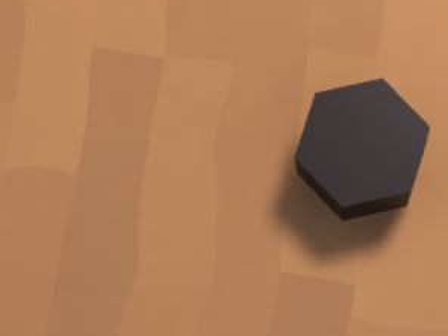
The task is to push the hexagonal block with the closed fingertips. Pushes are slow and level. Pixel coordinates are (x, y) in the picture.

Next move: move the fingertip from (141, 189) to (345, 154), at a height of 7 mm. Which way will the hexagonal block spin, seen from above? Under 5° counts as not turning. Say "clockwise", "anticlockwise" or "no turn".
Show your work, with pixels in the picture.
In the picture, it goes mostly right.
The center of mass is at (362, 150).
The push's line passes through the center of mass.
Pushing right, through the center of mass, slides it with almost no turn.
Answer: no turn
